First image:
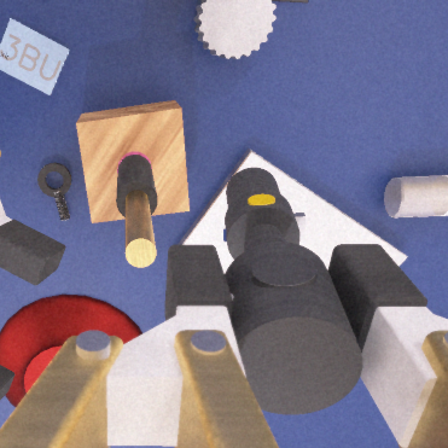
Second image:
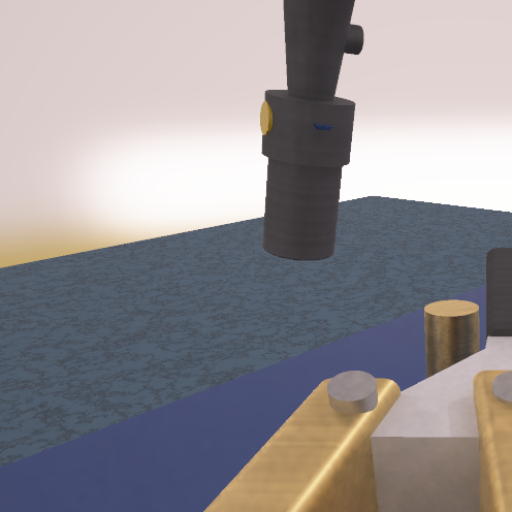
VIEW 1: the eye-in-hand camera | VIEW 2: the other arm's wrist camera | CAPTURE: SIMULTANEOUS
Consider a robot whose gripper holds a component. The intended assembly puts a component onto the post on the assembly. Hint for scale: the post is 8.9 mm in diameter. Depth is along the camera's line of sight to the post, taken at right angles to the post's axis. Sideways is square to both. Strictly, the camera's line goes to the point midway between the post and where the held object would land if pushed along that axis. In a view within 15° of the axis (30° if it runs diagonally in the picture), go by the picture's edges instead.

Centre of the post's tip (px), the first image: [140, 253]
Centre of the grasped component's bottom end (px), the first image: [251, 190]
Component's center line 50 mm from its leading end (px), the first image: [276, 297]
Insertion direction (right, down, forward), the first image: [0.04, -0.42, 0.91]
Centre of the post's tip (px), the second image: [451, 307]
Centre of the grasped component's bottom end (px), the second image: [298, 250]
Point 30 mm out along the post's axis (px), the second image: [447, 117]
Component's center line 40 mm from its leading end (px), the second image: [317, 20]
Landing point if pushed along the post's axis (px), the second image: [300, 279]
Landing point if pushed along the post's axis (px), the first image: [247, 185]
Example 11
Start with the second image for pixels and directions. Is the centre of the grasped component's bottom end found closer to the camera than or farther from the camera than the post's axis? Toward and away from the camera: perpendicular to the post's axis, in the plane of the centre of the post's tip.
Farther
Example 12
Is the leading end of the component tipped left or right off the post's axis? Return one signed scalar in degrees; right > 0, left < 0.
-9
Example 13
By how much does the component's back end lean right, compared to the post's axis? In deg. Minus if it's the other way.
9
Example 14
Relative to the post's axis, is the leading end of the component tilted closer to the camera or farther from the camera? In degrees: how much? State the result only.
Farther, 4 deg
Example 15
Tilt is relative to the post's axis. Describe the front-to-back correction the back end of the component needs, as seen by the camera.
Leaning away from the camera
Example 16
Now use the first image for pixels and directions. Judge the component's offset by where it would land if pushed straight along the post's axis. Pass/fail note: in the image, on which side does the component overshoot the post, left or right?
Right
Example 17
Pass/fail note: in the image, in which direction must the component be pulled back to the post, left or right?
Left
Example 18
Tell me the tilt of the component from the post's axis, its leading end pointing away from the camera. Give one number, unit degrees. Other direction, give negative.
-5
